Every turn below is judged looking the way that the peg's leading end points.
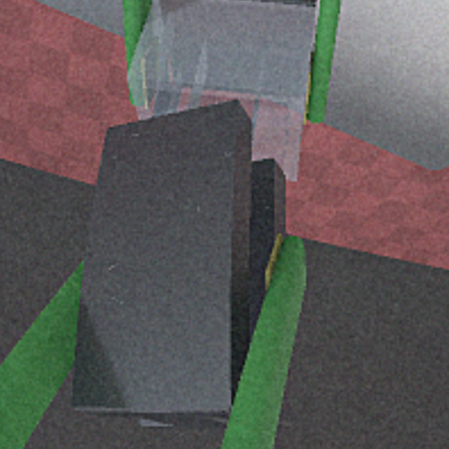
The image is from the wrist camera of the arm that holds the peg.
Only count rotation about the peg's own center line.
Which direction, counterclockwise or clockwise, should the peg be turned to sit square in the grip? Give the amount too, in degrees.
10° clockwise

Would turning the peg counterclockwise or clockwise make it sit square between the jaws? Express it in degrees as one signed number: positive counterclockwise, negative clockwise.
-10
